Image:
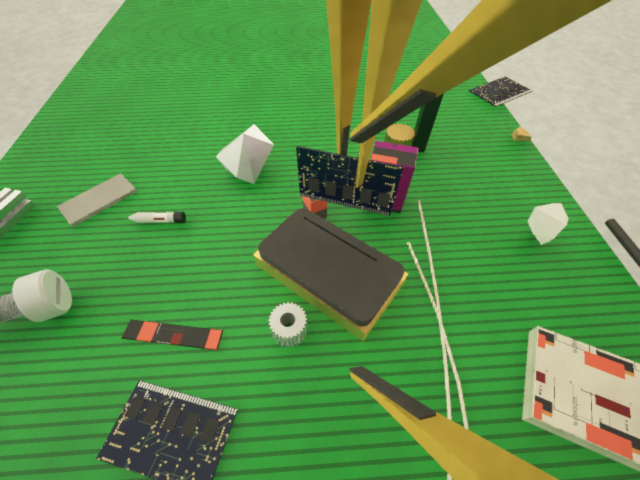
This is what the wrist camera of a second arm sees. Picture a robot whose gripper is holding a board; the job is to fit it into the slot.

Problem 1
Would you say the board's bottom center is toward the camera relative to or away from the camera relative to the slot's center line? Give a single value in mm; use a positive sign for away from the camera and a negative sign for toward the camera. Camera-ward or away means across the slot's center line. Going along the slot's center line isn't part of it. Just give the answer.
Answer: +15.8

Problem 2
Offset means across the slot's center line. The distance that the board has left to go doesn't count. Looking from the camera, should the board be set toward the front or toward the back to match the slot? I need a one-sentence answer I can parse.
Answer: It should be set toward the front.

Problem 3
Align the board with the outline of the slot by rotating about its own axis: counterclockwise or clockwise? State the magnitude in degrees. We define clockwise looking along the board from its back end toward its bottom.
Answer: 20° clockwise

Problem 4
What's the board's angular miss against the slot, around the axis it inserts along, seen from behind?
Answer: 20 degrees counterclockwise

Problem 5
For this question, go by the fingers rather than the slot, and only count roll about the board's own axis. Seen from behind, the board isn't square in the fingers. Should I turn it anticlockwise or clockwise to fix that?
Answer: clockwise

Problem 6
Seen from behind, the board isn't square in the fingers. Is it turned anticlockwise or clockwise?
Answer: anticlockwise

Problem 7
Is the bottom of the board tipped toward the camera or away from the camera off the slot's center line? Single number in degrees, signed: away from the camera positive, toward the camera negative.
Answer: +1

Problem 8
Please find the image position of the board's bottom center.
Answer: [344, 205]

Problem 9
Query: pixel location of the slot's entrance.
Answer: [338, 238]

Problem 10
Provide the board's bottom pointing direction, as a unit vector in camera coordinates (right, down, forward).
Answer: [0.02, 0.55, 0.83]

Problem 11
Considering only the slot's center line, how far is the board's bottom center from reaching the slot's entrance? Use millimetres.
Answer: 24.7 mm

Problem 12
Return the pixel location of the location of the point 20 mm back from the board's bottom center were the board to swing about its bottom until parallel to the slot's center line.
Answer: [345, 187]

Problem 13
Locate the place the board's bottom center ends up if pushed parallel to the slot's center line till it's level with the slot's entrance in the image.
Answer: [342, 224]
